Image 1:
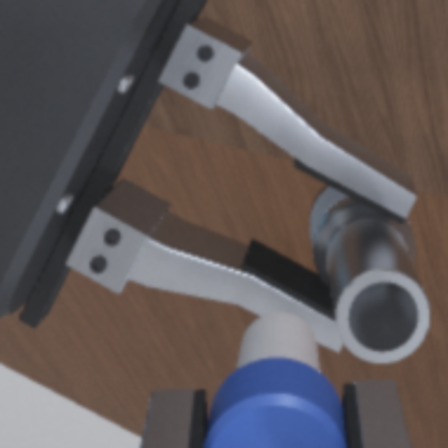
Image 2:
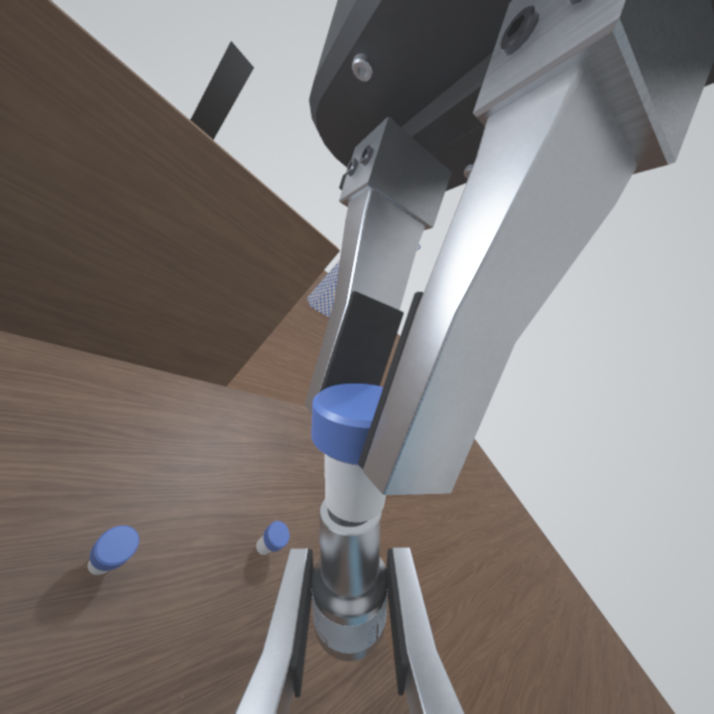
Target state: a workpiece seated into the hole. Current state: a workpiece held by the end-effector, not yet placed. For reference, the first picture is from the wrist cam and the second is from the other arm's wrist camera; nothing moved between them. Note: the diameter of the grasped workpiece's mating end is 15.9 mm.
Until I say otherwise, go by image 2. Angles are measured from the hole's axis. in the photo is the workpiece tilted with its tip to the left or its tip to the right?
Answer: left
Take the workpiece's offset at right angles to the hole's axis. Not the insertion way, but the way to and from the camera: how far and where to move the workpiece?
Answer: 27.2 mm farther from the camera
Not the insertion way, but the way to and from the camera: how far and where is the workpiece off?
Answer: 27.2 mm too close to the camera
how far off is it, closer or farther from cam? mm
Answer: closer, 27.2 mm
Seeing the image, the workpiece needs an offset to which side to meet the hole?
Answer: The left
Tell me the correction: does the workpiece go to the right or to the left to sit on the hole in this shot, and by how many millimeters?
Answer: To the left, 1.3 millimeters
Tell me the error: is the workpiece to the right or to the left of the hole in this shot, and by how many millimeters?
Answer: To the right, 1.3 millimeters
